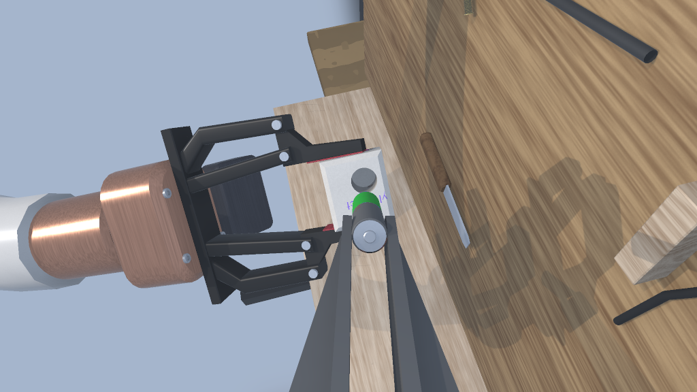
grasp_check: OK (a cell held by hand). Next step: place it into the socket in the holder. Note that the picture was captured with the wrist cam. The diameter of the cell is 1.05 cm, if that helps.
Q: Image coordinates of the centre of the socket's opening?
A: (364,180)
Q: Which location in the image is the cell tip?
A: (366,204)
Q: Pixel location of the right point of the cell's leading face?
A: (379,204)
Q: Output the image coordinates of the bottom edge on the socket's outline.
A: (364,193)
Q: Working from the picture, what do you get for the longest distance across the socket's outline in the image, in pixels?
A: 26
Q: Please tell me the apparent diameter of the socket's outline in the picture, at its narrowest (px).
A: 26
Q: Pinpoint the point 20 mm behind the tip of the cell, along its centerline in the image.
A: (367,216)
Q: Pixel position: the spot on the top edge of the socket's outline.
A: (364,167)
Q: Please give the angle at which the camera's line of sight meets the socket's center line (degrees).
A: 8.7
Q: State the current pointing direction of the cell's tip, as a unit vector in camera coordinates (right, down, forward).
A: [0.03, -0.19, 0.98]
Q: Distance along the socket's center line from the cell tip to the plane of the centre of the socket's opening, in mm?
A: Unclear from nearly end-on: roughly 19 to 39 mm. A look from the side would settle it.
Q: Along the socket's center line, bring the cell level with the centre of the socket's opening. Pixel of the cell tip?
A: (364,192)
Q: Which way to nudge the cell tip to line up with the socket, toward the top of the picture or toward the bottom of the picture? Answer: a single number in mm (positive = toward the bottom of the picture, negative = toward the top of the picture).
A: -5
